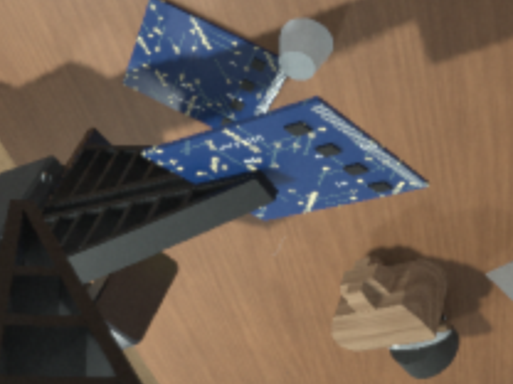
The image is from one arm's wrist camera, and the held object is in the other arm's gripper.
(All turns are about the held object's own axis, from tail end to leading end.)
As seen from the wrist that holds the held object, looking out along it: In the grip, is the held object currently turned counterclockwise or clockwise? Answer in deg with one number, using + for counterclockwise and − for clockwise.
-19

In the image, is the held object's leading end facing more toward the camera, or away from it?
Toward
